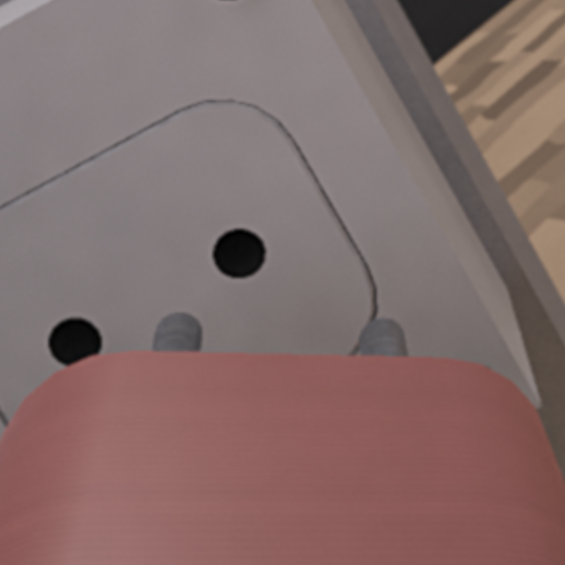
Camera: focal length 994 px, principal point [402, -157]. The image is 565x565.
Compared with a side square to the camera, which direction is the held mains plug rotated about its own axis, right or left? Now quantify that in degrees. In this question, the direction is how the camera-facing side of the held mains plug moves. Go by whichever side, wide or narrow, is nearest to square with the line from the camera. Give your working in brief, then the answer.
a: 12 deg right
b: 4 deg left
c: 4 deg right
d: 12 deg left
Across its tip, its midline runs from [156, 331] to [402, 337]
Square to the camera, that would run from [156, 339] to [403, 328]
So it's rolled about 4° right
Final answer: c
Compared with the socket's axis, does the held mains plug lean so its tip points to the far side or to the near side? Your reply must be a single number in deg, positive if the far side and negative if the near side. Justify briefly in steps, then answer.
If it were straight, the held mains plug would be seen about 33° from end-on
It's seen about 31° from end-on
Its rear end leans 33 - 31 = 2° to the near side, so its tip points to the far side
Final answer: 2
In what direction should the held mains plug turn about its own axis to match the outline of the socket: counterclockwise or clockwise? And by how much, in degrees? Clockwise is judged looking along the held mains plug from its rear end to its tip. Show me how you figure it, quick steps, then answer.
Across its tip, its midline runs from [156, 331] to [402, 337]
Matched to the socket, that would run from [172, 397] to [388, 271]
So it's rolled about 34° clockwise
Final answer: 34 deg counterclockwise
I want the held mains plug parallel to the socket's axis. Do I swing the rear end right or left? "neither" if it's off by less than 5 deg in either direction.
neither
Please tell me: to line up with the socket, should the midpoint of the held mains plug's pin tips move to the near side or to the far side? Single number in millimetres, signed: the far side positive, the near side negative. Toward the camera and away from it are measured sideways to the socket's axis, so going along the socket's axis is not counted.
3.6
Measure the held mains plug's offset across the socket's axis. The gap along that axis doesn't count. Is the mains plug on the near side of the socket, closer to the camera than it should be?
Yes
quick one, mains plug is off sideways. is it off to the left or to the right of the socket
to the right
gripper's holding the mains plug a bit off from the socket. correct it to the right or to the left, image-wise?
to the left
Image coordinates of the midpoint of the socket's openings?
[157, 298]
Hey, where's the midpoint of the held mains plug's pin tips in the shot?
[281, 334]
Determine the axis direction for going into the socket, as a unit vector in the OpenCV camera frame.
[-0.06, -0.11, 0.99]
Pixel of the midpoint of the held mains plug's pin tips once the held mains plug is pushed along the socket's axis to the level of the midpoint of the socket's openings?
[286, 286]
